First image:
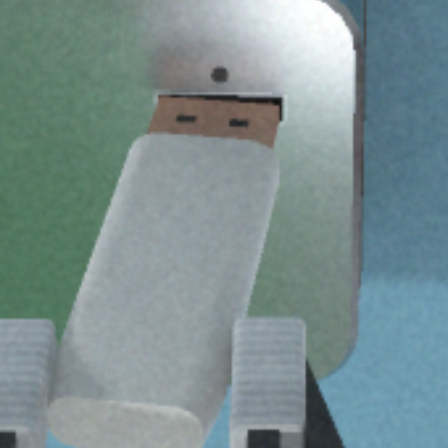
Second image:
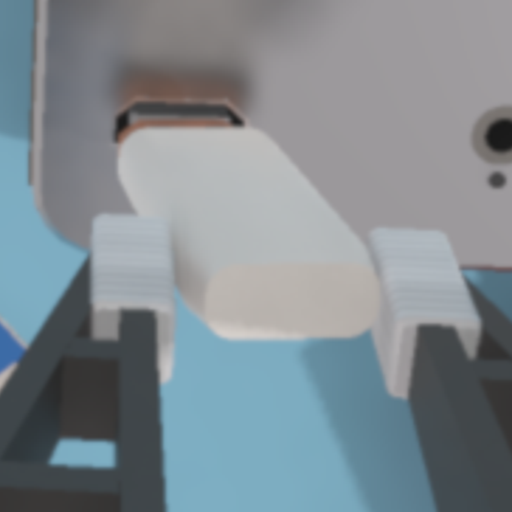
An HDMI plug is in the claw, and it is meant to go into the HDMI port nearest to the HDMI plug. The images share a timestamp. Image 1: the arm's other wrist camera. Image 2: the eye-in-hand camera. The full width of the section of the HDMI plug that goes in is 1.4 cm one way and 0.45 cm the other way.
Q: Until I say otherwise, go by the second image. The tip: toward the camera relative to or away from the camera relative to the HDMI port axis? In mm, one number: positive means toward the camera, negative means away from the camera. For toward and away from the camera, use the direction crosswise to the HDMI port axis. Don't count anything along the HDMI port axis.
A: -1.0
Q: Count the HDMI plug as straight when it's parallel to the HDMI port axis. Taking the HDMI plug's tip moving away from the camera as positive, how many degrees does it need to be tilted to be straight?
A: -3°
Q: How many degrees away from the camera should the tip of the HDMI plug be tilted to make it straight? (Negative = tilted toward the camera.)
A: -3°
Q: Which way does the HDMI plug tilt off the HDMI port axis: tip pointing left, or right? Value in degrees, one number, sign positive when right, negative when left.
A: -8
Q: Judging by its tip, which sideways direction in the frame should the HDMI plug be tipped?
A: Right
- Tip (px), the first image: (220, 115)
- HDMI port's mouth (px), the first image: (221, 114)
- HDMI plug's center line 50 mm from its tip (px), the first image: (126, 423)
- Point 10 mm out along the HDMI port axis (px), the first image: (215, 159)
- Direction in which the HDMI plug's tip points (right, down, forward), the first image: [0.15, -0.56, 0.82]
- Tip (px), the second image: (180, 138)
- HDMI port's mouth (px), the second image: (179, 124)
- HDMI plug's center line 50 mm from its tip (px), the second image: (291, 299)
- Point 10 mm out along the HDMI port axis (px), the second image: (186, 156)
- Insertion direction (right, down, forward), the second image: [0.02, -0.37, 0.93]
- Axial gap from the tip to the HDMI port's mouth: 1.8 mm
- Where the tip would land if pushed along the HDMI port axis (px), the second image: (179, 132)
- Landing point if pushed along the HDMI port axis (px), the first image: (221, 106)
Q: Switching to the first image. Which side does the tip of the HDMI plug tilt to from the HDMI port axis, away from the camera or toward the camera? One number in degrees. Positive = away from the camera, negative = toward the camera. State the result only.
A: -6
